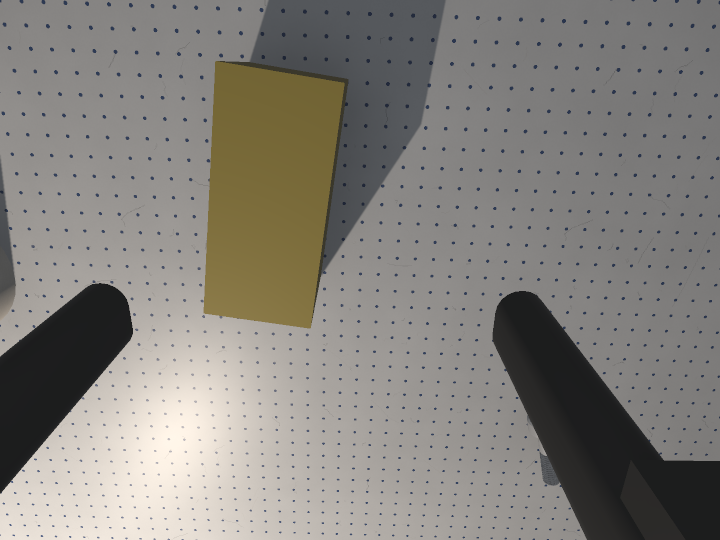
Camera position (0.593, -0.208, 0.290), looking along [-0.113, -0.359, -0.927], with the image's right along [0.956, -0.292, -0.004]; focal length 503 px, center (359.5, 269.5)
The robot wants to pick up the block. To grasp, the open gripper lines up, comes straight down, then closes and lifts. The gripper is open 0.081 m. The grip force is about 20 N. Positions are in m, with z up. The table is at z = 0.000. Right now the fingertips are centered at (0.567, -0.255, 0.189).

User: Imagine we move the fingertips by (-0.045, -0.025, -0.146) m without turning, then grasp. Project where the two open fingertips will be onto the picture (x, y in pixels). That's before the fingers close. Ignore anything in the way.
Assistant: (194, 250) and (349, 253)

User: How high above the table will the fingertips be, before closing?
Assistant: 0.044 m

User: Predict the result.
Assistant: It's held firmly, and lifts cleanly.
